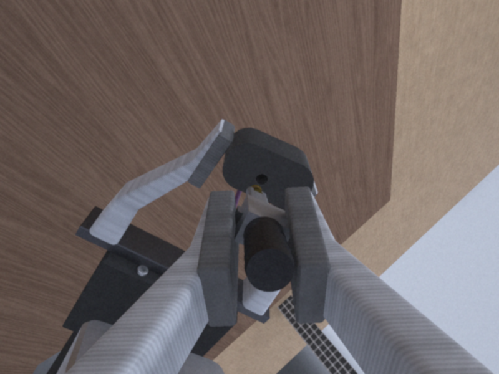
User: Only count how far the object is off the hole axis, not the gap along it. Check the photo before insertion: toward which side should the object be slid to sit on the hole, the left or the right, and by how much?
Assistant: The right, 2 mm
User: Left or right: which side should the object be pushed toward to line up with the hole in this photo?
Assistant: right
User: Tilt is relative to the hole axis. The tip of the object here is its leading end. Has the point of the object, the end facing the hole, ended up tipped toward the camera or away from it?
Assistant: Away from it
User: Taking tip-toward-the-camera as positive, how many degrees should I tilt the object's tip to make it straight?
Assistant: 15.0 degrees
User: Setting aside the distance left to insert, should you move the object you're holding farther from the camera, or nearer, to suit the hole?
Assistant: Farther
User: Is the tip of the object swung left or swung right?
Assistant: It's swung left.
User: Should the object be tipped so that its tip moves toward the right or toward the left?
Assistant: Its tip should move toward the right.
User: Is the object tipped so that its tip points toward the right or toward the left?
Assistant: Its tip points toward the left.
